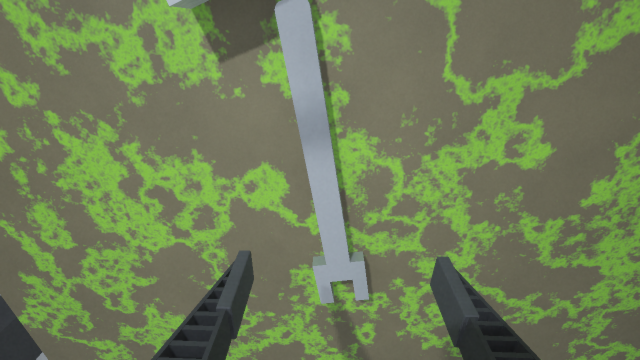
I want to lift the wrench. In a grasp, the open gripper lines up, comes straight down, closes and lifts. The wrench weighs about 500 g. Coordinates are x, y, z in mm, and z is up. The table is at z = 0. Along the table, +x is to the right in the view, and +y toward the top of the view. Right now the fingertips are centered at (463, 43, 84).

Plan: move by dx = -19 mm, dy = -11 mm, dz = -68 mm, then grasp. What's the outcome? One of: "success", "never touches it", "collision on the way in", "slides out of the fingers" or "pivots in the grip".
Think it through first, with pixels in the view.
Open fingertips: (250, 211) and (376, 215)
Their height above the table: 16 mm
Way in: clear.
Between the pads: nothing. They close 5 mm short of it.
Answer: never touches it

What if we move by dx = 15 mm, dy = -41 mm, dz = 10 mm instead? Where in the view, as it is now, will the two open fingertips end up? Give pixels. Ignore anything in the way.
(282, 334) and (452, 340)
